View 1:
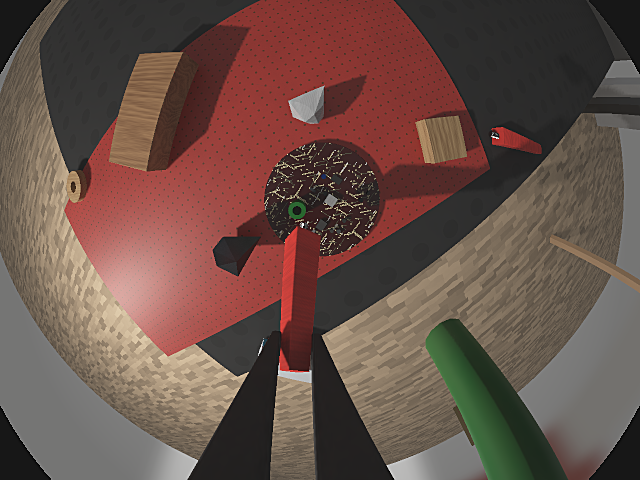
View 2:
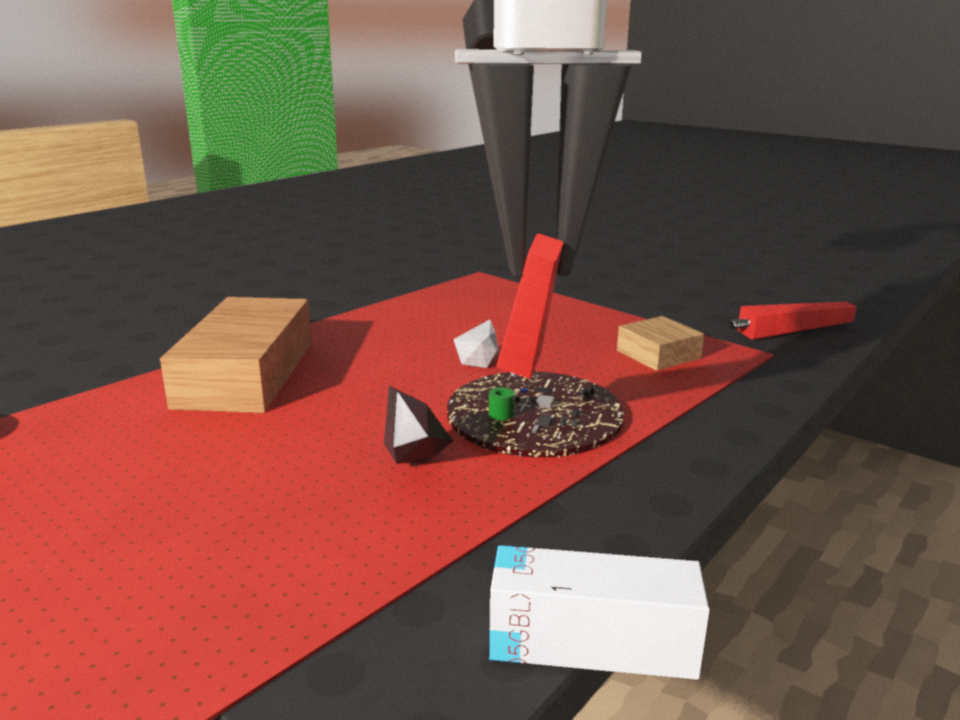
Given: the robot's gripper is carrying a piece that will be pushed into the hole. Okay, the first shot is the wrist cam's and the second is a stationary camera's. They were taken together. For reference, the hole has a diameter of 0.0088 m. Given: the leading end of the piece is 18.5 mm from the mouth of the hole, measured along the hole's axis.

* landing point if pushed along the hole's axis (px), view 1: [304, 220]
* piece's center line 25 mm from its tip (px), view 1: [302, 247]
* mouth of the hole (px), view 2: [501, 392]

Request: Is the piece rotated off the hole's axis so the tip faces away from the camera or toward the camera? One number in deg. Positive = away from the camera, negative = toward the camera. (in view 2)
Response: 33.2
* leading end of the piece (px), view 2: [516, 371]
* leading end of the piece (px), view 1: [303, 224]
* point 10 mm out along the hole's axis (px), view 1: [296, 212]

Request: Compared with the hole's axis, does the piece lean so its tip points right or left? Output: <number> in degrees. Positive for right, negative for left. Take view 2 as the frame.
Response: -6.2
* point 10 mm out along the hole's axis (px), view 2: [502, 379]
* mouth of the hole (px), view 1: [297, 210]

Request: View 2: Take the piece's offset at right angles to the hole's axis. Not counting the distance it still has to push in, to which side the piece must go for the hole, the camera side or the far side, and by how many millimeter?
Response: To the far side, 6.9 mm.

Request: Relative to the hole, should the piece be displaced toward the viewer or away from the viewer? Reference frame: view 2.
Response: Away from the viewer
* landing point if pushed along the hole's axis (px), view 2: [515, 397]
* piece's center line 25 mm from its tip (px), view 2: [521, 350]

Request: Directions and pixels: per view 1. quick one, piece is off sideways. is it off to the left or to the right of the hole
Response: to the right

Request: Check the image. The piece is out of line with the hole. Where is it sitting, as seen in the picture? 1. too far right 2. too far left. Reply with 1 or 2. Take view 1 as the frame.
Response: 1
